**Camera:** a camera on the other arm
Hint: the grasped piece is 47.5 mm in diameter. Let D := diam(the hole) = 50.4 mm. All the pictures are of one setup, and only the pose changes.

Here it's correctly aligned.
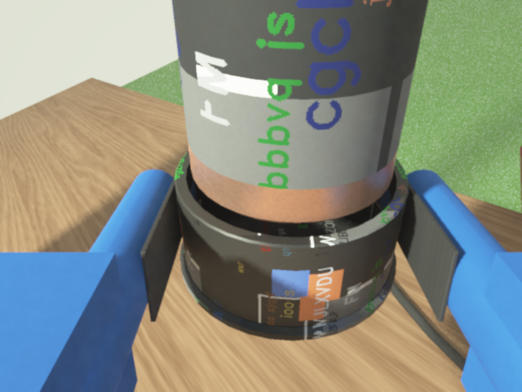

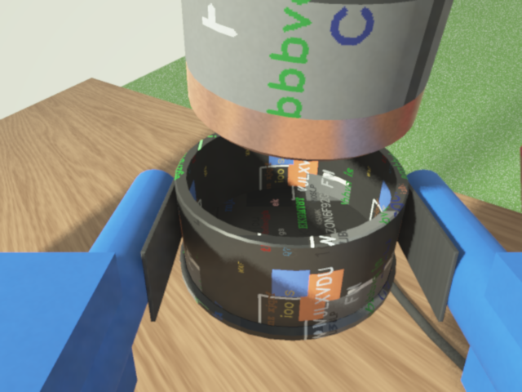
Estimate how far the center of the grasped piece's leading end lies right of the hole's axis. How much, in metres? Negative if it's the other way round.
+0.002
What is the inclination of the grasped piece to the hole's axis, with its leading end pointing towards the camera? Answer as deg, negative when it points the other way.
-6
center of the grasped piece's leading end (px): [301, 100]
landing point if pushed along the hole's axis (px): [297, 173]
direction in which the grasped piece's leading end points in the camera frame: [-0.04, 0.75, 0.66]

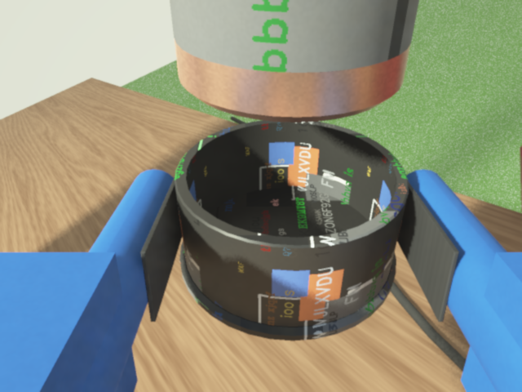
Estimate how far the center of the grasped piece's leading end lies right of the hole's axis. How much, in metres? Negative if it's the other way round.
-0.001
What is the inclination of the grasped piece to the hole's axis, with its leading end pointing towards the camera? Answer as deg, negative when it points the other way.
0
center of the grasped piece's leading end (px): [289, 77]
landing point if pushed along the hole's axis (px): [286, 163]
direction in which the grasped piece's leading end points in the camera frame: [0.00, 0.82, 0.58]

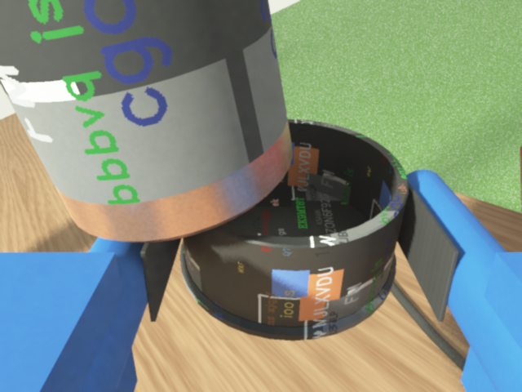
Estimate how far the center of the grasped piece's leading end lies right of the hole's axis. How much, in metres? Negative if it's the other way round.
-0.024
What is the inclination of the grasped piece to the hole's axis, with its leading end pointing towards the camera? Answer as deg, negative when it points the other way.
+2
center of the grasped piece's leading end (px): [184, 175]
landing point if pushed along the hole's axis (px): [187, 196]
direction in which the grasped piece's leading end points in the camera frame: [0.18, 0.82, 0.54]

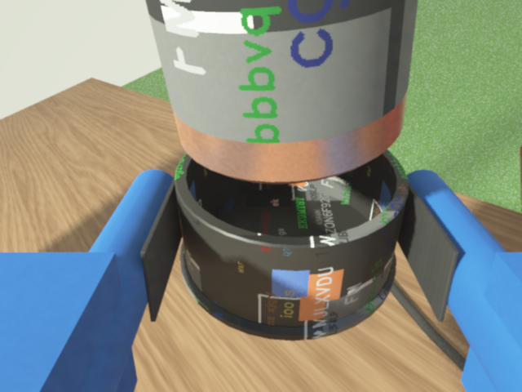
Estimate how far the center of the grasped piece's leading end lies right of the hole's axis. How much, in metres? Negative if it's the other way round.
-0.001
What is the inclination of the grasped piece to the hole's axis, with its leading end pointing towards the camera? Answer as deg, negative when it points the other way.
-3
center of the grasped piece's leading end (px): [289, 123]
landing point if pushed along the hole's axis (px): [287, 177]
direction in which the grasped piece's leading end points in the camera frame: [0.10, 0.78, 0.61]

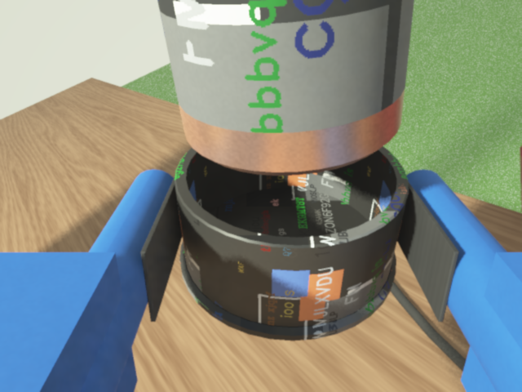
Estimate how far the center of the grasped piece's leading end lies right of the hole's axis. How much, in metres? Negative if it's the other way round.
0.000
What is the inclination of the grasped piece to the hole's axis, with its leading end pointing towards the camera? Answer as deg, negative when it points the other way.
+1
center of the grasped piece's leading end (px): [291, 123]
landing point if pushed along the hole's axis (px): [289, 170]
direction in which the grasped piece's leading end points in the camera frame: [0.08, 0.82, 0.56]

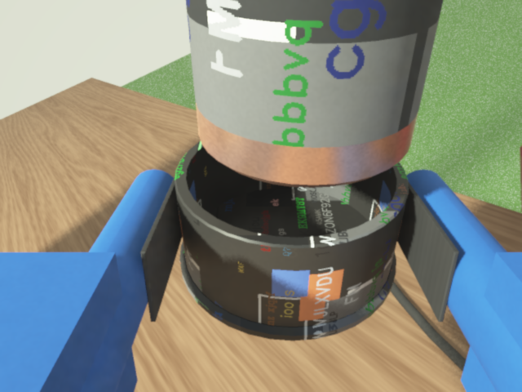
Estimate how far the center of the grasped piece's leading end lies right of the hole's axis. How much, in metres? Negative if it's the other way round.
+0.003
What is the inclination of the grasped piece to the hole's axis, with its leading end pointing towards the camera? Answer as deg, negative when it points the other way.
0
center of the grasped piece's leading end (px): [303, 134]
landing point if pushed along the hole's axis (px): [300, 169]
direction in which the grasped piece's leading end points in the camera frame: [0.00, 0.82, 0.58]

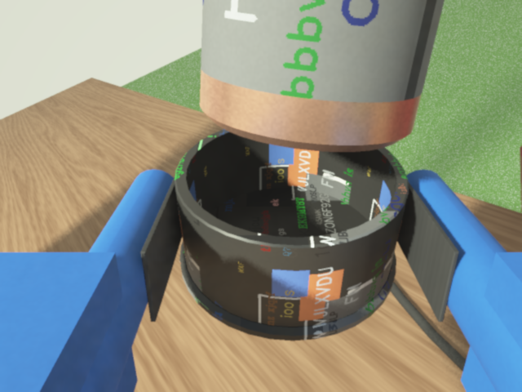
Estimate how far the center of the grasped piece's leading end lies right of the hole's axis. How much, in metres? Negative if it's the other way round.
+0.003
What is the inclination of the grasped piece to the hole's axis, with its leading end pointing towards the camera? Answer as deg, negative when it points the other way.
+11
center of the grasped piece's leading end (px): [304, 119]
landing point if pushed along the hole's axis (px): [301, 166]
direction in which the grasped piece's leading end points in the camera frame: [-0.09, 0.90, 0.42]
